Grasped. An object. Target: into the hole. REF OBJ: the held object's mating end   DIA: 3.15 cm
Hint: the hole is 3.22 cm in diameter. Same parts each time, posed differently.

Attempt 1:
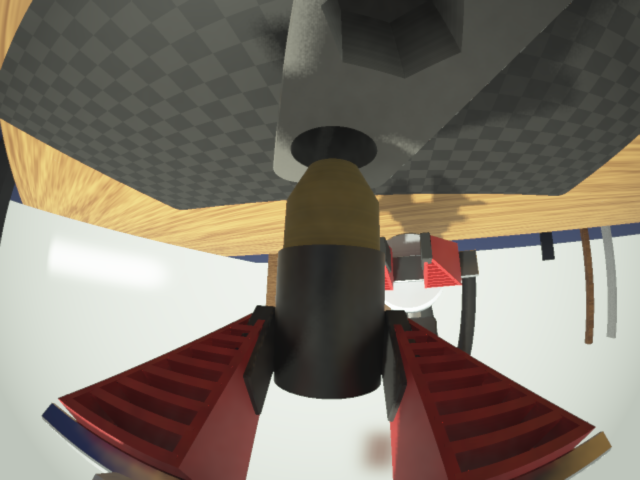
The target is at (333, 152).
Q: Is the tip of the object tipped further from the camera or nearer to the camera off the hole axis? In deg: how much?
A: 0 degrees

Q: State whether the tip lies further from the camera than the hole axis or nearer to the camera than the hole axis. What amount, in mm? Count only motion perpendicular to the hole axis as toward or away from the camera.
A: 0 mm

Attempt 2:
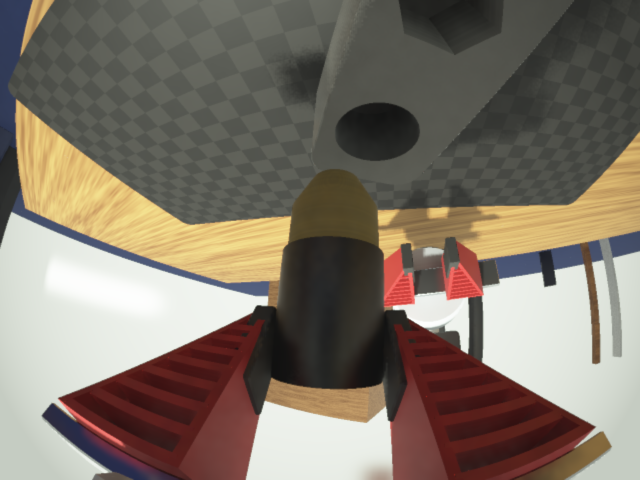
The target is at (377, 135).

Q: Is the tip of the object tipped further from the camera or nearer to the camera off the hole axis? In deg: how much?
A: Further, 2 degrees

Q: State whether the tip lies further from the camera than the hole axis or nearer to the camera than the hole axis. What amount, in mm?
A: Further, 13 mm

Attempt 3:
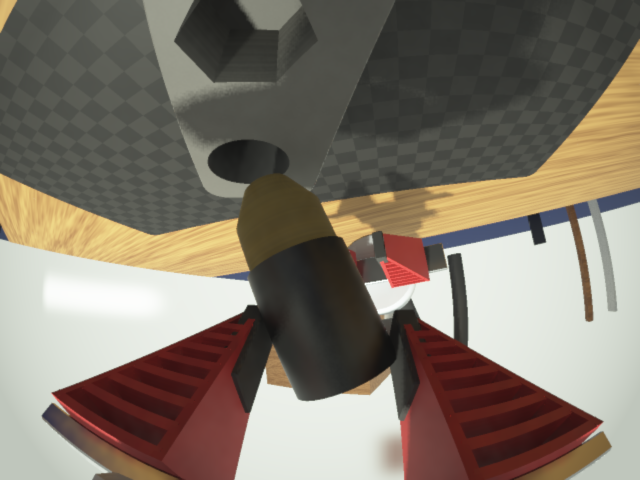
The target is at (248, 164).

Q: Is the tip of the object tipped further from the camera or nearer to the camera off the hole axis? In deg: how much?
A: Further, 8 degrees

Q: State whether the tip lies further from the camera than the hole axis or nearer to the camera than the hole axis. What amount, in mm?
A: Further, 1 mm

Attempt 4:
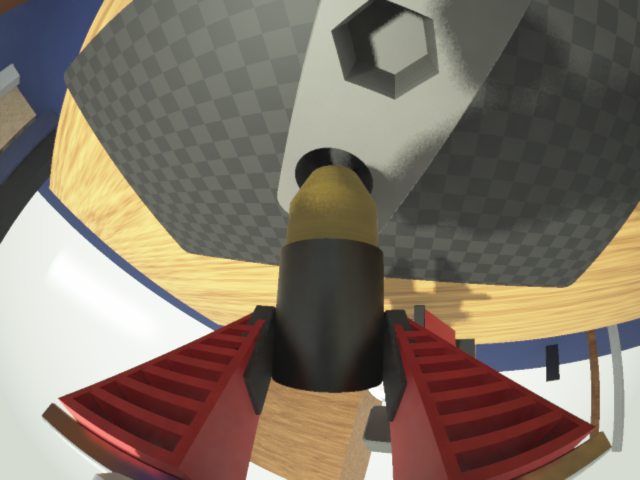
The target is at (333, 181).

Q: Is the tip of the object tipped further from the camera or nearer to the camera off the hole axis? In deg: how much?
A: Nearer, 15 degrees

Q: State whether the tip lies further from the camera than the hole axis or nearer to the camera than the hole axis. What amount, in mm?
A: Nearer, 4 mm
